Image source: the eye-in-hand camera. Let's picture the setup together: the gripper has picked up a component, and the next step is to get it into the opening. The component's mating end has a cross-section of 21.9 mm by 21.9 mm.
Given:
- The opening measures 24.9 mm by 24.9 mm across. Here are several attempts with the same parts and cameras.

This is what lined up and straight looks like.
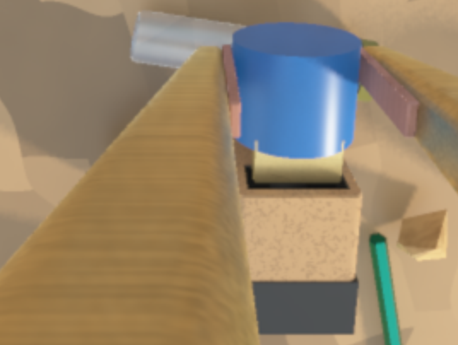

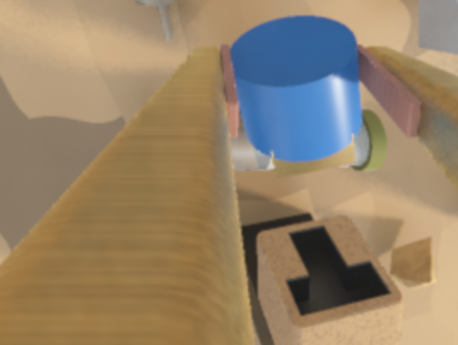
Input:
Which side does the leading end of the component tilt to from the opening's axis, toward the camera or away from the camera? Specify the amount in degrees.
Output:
15° away
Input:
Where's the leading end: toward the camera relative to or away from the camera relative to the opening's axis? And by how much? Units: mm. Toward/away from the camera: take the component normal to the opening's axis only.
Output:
13 mm away
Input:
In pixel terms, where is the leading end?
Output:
(305,142)

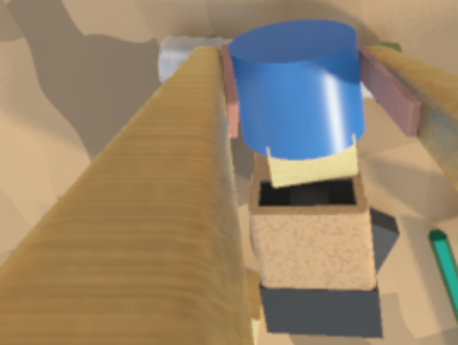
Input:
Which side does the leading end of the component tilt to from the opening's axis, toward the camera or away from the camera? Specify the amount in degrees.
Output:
0°
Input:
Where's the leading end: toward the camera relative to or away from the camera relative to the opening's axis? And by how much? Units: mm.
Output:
3 mm toward
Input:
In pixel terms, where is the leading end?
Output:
(306,156)

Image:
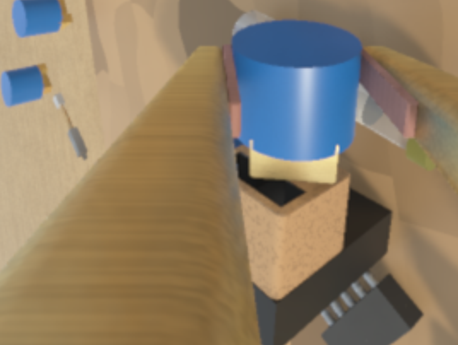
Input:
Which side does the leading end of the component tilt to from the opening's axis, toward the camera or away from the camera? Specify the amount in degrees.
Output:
9° away
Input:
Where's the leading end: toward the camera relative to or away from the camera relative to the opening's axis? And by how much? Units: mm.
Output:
2 mm toward
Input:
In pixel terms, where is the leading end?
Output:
(291,154)

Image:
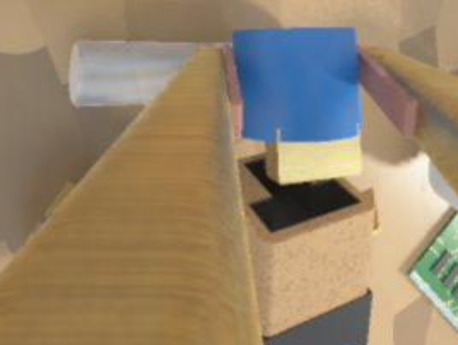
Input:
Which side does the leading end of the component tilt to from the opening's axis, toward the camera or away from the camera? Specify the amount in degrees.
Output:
18° toward
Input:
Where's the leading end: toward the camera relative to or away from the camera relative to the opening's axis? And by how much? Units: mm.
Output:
2 mm away
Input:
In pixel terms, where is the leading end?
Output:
(298,168)

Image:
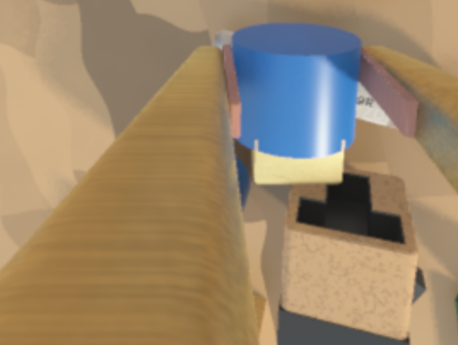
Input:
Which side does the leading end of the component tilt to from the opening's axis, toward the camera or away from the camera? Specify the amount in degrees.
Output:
1° toward
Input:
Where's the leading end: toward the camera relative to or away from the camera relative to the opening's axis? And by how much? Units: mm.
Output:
0 mm
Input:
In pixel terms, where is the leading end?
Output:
(290,160)

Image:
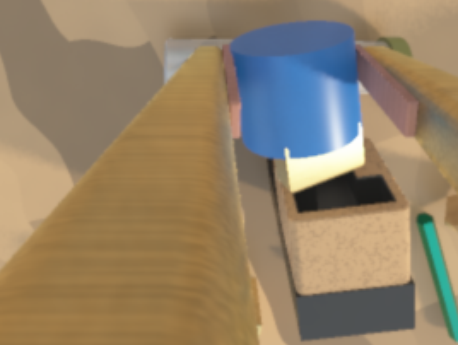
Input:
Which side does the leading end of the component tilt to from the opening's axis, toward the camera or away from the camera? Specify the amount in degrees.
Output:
7° toward
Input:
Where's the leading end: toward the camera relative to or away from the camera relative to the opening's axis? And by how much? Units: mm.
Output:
4 mm toward
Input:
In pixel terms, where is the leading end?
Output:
(304,160)

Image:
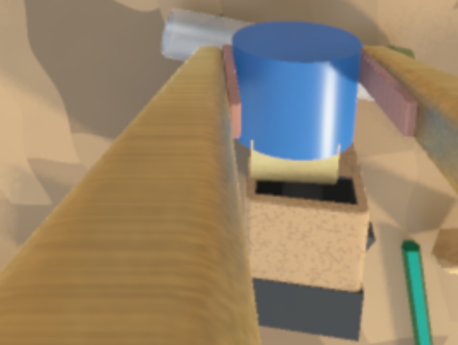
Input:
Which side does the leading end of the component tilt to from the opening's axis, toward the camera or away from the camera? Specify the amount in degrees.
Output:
0°
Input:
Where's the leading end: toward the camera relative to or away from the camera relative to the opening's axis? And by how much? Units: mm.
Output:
0 mm
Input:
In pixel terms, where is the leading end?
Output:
(289,156)
